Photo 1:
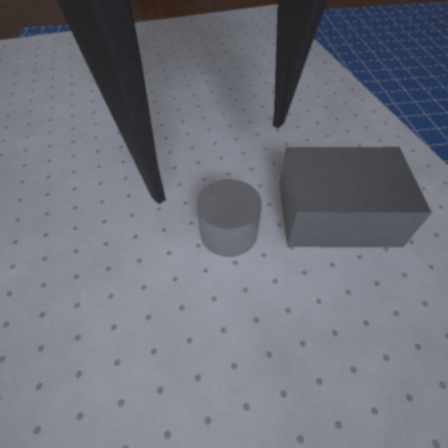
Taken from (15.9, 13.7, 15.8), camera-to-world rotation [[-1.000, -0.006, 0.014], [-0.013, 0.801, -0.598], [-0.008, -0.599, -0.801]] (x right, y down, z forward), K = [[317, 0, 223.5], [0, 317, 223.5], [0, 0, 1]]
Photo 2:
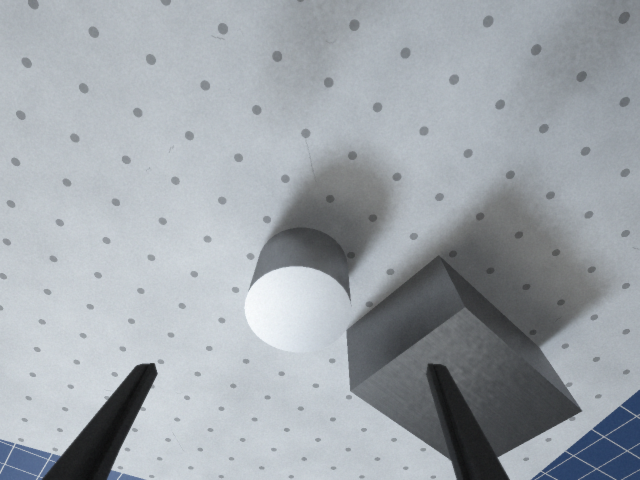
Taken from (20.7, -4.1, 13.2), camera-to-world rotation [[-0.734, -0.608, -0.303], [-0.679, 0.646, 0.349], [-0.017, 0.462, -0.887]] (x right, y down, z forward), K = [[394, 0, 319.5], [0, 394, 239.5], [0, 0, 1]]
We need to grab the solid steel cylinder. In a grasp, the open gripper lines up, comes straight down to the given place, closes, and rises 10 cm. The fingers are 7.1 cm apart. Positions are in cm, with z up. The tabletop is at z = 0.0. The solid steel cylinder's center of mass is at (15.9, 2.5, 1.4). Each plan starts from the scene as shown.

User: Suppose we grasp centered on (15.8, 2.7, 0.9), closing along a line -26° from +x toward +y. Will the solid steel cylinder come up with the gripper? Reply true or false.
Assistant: true

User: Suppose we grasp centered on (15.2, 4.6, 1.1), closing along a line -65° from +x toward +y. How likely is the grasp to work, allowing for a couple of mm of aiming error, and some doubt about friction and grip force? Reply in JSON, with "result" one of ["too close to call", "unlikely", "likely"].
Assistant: {"result": "unlikely"}

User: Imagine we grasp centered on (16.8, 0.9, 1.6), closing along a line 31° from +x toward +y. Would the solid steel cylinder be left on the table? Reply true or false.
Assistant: true

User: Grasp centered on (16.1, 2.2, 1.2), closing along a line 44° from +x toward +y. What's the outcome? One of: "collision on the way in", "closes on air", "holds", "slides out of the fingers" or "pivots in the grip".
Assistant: holds
